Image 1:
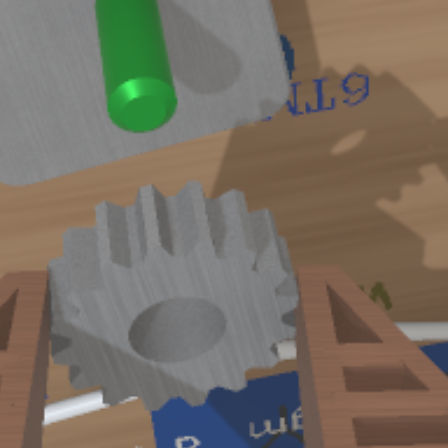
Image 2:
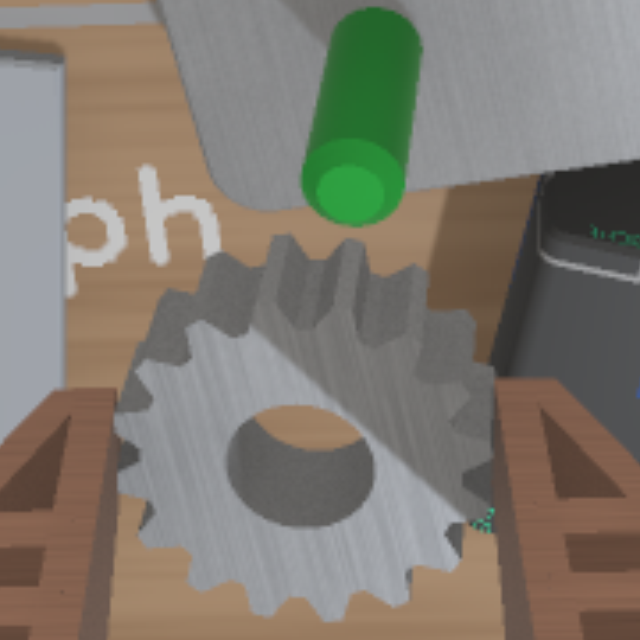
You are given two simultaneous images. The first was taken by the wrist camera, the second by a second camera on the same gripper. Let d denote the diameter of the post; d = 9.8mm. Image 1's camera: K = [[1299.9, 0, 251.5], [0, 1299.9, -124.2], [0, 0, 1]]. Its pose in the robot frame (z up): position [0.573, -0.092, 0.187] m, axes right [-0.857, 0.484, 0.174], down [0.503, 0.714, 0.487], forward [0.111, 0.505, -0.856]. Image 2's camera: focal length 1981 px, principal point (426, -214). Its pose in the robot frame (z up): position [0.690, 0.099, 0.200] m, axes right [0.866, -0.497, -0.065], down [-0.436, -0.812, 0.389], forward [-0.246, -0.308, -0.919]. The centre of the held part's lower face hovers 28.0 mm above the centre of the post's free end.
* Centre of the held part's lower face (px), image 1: (168, 268)
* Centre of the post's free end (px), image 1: (143, 113)
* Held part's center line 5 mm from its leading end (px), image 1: (173, 301)
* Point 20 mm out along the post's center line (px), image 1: (160, 216)
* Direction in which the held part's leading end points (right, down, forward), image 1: [-0.17, -0.53, 0.83]
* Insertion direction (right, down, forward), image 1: [-0.17, -0.49, 0.86]
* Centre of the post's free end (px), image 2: (350, 194)
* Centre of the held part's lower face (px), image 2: (314, 391)
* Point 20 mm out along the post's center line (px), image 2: (326, 333)
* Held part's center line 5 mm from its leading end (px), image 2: (307, 432)
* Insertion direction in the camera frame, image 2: [0.07, -0.39, 0.92]
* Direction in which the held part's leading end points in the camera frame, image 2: [0.06, -0.34, 0.94]
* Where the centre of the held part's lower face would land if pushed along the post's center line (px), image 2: (350, 187)
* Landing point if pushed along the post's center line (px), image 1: (144, 117)
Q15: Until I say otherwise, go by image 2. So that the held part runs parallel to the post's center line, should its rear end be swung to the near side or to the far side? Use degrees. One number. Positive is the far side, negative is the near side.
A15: +3
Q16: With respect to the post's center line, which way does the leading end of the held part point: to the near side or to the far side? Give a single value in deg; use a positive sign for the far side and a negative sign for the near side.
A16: +3
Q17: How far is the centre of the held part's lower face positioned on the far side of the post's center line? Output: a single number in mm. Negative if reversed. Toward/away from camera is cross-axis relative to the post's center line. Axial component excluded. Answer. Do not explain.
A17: -0.7
